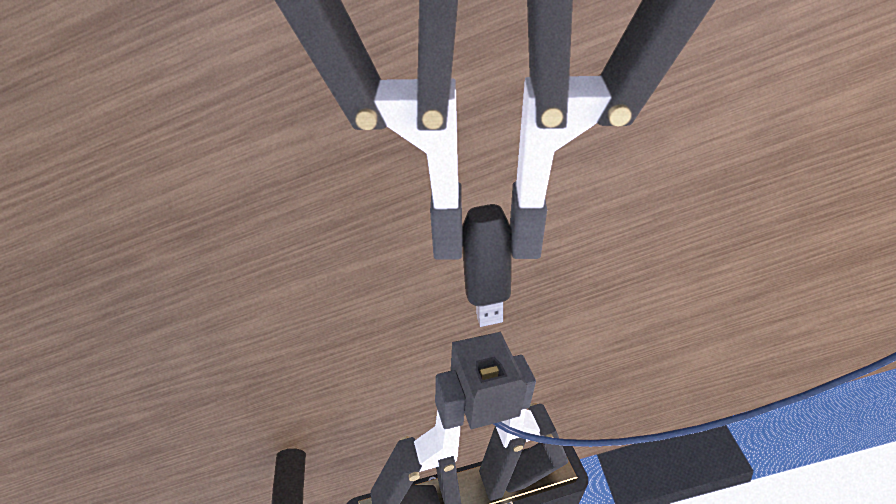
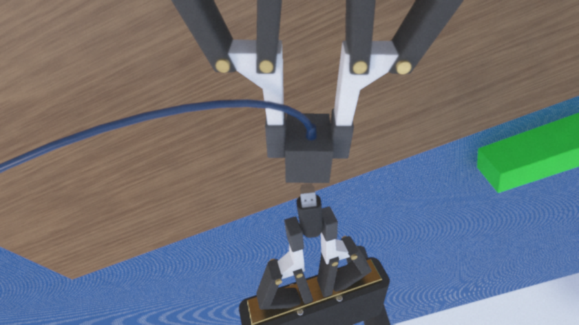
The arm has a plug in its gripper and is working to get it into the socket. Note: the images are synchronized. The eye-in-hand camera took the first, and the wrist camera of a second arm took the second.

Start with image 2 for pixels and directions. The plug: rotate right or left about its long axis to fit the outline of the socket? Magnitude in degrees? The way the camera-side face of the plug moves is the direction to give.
4.7 deg left

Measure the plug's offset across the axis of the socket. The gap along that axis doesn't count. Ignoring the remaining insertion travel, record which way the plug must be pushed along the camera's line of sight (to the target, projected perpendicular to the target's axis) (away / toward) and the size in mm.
Toward, 6 mm

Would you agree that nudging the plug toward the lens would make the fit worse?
No

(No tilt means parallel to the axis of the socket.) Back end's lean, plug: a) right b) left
a

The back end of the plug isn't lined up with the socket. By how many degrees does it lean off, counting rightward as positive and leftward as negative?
+6.2°

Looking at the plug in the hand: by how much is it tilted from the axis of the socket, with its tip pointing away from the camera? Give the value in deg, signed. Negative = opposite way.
-0.7

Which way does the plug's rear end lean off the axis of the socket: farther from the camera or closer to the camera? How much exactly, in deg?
0.7 deg farther
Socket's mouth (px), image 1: [489, 369]
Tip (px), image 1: [488, 317]
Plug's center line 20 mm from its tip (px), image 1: [487, 275]
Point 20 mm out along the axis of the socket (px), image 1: [494, 332]
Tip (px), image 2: [307, 188]
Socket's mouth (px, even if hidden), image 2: [309, 171]
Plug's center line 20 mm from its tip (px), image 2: [309, 209]
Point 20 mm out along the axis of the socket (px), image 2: [307, 196]
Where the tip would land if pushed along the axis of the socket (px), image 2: [308, 161]
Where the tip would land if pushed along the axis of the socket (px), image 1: [483, 355]

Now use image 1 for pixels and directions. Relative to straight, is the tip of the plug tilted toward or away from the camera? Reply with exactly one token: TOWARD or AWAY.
AWAY

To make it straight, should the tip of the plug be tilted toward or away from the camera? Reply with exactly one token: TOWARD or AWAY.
TOWARD
